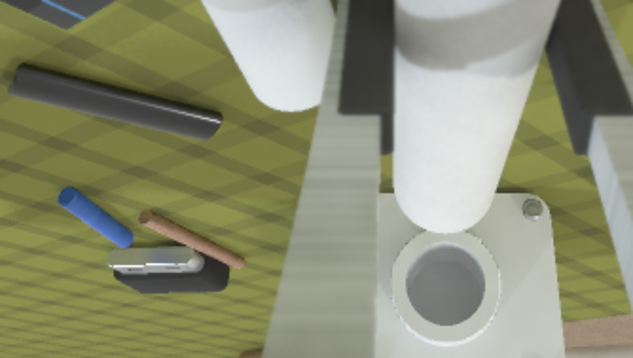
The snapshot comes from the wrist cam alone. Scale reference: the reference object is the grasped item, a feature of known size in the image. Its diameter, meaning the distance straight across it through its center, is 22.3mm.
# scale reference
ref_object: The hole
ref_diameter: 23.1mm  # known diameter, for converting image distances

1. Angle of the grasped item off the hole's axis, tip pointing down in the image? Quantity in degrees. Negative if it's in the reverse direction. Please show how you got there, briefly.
Tip at (443, 181)
50 mm back along its center line: (461, 76)
If it were straight, that would be at (442, 75)
The difference has a component of 2.1 px down in the image
At about 5.4 px/mm, that's 2.1 / 5.4 = 0.4 mm
Its back end leans asin(0.4 / 50) = 0° that way
Final answer: 0
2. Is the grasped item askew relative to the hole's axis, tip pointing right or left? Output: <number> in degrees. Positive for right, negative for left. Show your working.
Tip at (443, 181)
50 mm back along its center line: (461, 76)
If it were straight, that would be at (442, 75)
The difference has a component of 18.8 px right
At about 6.03 px/mm, that's 18.8 / 6.03 = 3.1 mm
Its back end leans asin(3.1 / 50) = 4° that way, so its tip points left
Final answer: -4
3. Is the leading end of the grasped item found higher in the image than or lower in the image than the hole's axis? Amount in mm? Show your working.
Tip at (443, 181), hole at (445, 282)
Gap along the axis ≈ 68.9 mm
Pushed straight in, it lands at (445, 264)
Its miss has a component of 17.6 px up in the image
Scale that way ≈ 3.61 px/mm
Offset = 17.6 / 3.61 = 4.9 mm
Final answer: Higher, 4.9 mm
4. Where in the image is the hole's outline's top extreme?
(444, 241)
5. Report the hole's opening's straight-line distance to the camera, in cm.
23.7 cm
